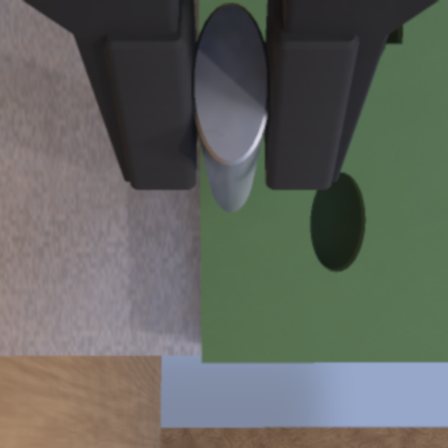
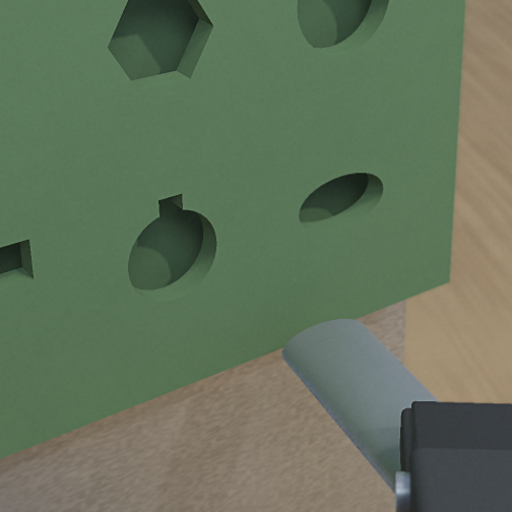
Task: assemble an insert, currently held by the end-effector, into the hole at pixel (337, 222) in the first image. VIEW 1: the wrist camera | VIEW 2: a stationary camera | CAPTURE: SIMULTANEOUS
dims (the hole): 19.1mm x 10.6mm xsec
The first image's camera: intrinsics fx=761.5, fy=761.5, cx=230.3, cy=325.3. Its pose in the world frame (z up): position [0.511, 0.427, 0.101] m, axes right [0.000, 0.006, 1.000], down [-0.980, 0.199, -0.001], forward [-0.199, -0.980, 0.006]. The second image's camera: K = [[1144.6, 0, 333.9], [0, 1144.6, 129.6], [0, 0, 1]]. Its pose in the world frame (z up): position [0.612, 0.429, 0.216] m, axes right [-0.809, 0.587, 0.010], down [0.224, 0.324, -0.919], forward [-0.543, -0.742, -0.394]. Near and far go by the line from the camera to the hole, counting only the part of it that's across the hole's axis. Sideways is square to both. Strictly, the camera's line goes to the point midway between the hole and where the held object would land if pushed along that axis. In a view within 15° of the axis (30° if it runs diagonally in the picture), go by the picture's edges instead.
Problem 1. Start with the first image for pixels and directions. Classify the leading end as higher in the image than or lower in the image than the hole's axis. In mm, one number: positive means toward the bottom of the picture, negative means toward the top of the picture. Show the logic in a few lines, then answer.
Leading end at (230, 164), hole at (337, 222)
Gap along the axis ≈ 9.4 mm
Pushed straight in, it lands at (230, 165)
Its miss has a component of 57.3 px toward the top of the picture
Scale that way ≈ 5.33 px/mm
Offset = 57.3 / 5.33 = 10.8 mm
Final answer: -10.8

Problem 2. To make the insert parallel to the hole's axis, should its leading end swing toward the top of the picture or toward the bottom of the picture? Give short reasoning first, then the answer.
Leading end at (230, 164)
50 mm back along its center line: (230, 96)
If it were straight, that would be at (233, 161)
The difference has a component of 65.6 px toward the top of the picture
At about 9.23 px/mm, that's 65.6 / 9.23 = 7.1 mm
Its tail end leans asin(7.1 / 50) = 8° that way, so its leading end points toward the bottom of the picture
Final answer: Up

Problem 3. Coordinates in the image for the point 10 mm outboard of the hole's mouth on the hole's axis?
(345, 226)

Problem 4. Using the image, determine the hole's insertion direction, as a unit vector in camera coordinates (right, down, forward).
[-0.01, -0.20, 0.98]

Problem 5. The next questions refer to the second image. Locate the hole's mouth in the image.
(342, 202)

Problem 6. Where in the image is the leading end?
(323, 340)

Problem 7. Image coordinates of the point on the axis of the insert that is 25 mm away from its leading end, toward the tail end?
(394, 419)

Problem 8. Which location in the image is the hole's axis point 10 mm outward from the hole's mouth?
(375, 223)

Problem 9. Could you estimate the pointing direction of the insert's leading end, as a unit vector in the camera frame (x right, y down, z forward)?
[-0.47, -0.36, 0.81]

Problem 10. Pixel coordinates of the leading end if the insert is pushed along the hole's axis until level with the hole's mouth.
(293, 317)

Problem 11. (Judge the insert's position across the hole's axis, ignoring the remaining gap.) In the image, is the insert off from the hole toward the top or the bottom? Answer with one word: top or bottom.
bottom
